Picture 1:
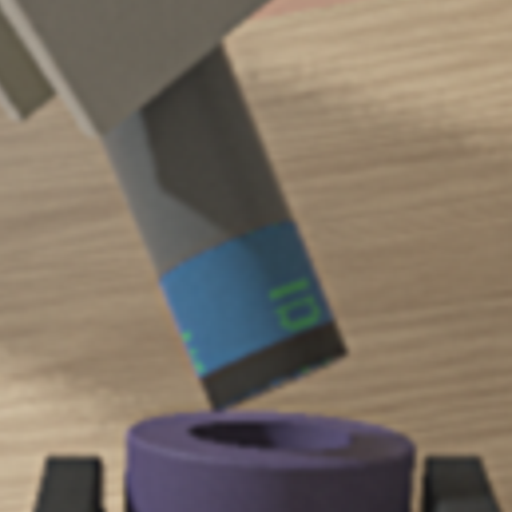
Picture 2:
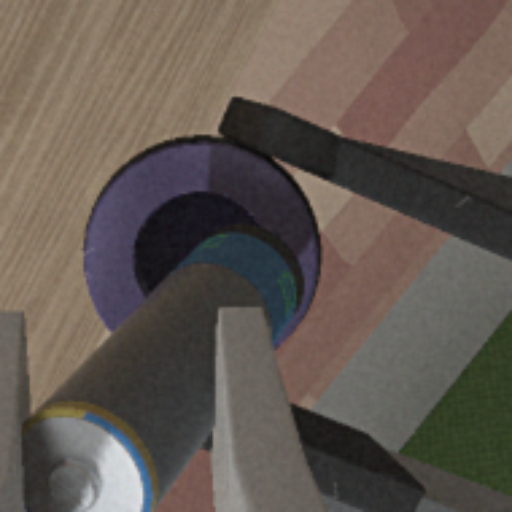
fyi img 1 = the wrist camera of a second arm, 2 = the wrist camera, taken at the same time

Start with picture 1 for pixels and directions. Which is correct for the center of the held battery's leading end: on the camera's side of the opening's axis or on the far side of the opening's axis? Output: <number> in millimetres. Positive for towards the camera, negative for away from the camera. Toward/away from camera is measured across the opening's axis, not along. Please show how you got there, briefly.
Tip at (282, 386), opening at (270, 434)
Gap along the axis ≈ 5.9 mm
Pushed straight in, it lands at (278, 446)
Its miss has a component of 11.4 px towards the camera
Scale that way ≈ 1.83 px/mm
Offset = 11.4 / 1.83 = 6.2 mm
Answer: 6.2
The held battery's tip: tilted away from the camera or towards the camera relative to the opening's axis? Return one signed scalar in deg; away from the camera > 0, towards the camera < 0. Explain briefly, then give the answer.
If it were straight, the held battery would be seen about 82° from end-on
It's seen about 91° from end-on
Its tail end leans 91 - 82 = 9° away from the camera, so its tip points towards the camera
Answer: -9
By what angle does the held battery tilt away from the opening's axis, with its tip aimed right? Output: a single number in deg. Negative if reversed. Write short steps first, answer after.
Tip at (282, 386)
20 mm back along its center line: (201, 189)
If it were straight, that would be at (293, 168)
The difference has a component of 92.5 px left
At about 10.72 px/mm, that's 92.5 / 10.72 = 8.6 mm
Its tail end leans asin(8.6 / 20) = 25° that way, so its tip points right
Answer: 25
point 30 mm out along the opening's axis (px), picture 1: (287, 122)
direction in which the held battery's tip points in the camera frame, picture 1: [0.39, 0.92, 0.10]
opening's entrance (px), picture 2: (200, 258)
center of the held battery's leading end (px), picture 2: (248, 277)
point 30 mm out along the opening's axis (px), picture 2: (196, 271)
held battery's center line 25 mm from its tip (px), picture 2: (175, 364)
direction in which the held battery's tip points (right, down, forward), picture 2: [0.38, -0.30, 0.88]
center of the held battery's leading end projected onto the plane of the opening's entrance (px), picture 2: (247, 275)
